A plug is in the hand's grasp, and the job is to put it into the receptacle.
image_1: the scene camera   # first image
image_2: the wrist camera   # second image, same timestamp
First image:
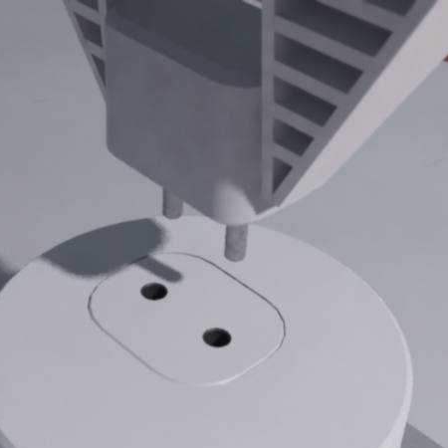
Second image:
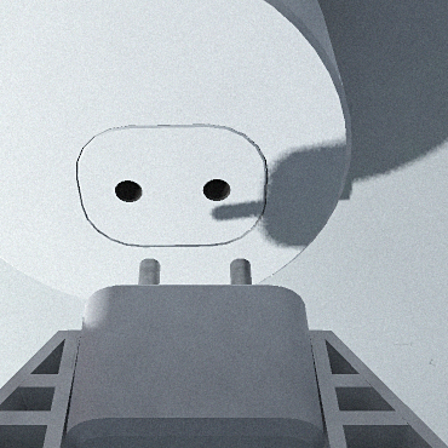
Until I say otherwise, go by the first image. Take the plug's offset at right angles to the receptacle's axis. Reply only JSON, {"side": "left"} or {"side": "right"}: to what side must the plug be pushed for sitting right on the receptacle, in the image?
{"side": "left"}

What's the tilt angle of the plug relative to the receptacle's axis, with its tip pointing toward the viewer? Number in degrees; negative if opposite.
1.4

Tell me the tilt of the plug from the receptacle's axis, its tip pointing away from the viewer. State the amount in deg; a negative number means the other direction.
-1.4

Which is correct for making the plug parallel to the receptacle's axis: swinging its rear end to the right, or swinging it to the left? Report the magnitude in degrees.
left, 0.4 degrees

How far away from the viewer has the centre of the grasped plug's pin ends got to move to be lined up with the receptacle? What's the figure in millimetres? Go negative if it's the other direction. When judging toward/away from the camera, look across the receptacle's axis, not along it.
-9.8

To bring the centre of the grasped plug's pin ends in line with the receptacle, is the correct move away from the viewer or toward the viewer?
toward
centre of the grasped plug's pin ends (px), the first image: [202, 235]
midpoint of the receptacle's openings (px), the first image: [184, 313]
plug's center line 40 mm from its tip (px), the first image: [212, 60]
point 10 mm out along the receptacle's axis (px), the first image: [185, 277]
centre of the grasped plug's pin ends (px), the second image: [195, 263]
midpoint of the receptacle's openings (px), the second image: [172, 190]
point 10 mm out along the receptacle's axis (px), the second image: [170, 221]
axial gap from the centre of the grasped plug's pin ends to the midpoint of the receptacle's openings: 13.3 mm
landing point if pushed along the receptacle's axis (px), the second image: [195, 223]
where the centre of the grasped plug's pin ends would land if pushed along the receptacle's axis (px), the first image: [200, 284]

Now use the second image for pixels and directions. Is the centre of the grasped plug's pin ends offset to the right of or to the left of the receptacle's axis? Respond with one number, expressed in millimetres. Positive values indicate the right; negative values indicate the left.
5.4

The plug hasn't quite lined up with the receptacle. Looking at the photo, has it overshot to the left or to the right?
It has overshot to the right.
